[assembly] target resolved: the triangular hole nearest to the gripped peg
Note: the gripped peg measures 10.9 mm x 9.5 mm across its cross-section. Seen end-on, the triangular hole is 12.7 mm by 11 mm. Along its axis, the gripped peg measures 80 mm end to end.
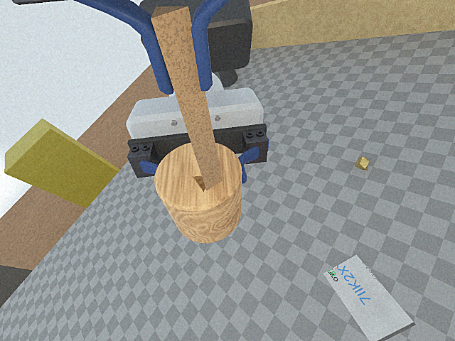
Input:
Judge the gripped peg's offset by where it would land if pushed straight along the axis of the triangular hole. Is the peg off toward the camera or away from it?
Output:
toward

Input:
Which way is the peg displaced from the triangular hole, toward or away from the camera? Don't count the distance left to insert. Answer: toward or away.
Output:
toward

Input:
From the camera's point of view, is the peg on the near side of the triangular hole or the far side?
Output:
The near side.

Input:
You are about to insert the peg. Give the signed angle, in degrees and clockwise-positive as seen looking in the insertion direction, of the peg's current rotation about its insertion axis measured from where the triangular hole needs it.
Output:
+28°

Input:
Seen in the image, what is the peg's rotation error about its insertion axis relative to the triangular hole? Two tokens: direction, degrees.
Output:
clockwise 28

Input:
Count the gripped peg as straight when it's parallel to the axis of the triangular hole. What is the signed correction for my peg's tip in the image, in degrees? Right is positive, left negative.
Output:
-3°

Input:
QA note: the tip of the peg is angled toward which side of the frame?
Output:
Right

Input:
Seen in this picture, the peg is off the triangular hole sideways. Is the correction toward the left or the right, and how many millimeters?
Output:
Toward the left, 4.4 mm

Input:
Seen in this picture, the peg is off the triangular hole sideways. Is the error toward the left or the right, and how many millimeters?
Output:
Toward the right, 4.4 mm

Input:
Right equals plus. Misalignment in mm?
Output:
4.4 mm
